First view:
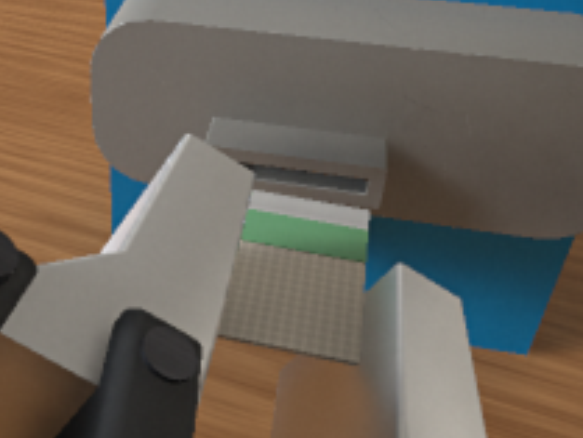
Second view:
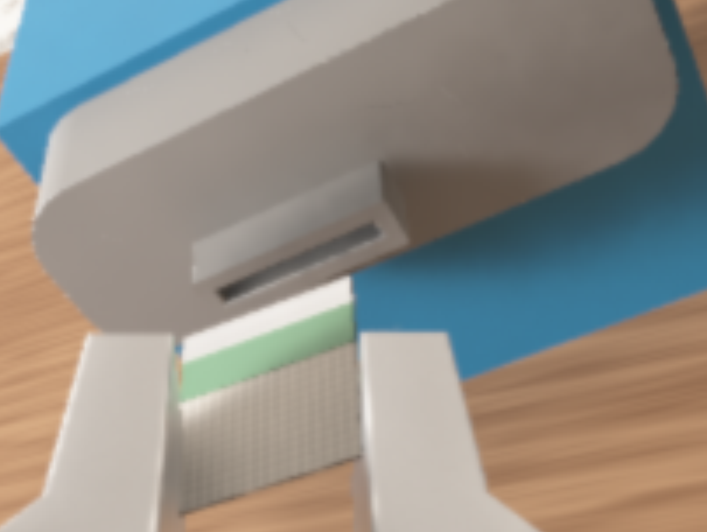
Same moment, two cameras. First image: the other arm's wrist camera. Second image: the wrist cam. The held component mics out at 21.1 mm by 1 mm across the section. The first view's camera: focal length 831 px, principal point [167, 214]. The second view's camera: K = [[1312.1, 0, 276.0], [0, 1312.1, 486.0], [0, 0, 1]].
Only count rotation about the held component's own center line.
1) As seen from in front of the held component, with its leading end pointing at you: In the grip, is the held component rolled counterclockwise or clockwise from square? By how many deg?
26 degrees clockwise
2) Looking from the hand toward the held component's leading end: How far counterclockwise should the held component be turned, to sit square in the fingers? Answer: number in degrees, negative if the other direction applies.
-26
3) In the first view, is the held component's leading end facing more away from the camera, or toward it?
Away
